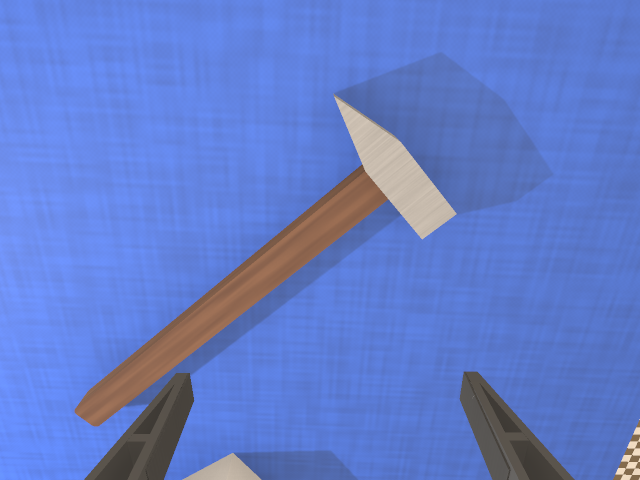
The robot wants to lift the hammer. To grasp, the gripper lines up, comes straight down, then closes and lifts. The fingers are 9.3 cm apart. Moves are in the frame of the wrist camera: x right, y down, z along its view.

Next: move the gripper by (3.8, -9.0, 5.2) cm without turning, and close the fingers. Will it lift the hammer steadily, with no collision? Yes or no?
Yes

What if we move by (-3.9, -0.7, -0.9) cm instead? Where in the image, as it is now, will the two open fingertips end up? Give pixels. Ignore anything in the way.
(64, 375) and (349, 374)

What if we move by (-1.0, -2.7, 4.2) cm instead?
(198, 293) and (407, 291)

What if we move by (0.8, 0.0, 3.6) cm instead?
(236, 357) and (452, 356)
